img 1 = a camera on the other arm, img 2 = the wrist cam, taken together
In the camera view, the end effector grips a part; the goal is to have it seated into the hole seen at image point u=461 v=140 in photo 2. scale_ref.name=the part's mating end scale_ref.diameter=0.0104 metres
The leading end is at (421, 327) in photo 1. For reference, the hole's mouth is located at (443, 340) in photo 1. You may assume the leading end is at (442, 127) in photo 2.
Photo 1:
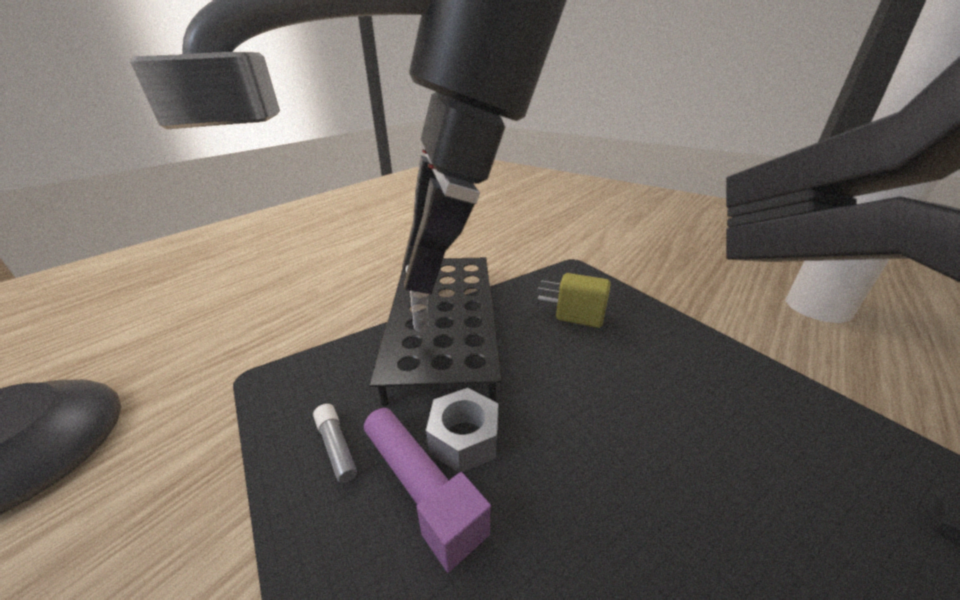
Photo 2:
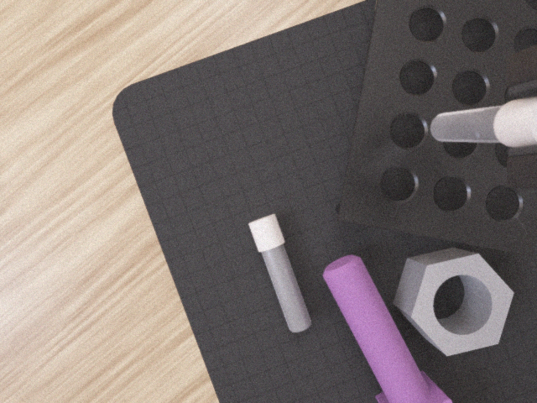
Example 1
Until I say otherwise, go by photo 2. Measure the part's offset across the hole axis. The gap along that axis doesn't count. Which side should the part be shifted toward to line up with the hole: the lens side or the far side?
the far side
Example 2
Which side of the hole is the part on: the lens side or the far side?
the lens side
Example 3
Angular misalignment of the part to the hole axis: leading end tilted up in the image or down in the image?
up
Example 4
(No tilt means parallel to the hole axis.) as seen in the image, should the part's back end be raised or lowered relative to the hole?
it should be raised.
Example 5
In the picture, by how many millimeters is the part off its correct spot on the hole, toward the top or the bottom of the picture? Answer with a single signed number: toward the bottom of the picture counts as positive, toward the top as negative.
-7.2 mm
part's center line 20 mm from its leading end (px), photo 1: (419, 306)
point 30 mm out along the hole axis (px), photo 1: (440, 305)
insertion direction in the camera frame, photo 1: [0.01, 0.84, 0.54]
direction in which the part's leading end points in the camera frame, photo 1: [-0.04, 0.74, 0.67]
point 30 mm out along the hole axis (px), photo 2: (513, 125)
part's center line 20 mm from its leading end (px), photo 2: (475, 125)
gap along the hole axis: 12.4 mm
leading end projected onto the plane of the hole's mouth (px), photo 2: (427, 133)
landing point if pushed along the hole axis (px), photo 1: (423, 341)
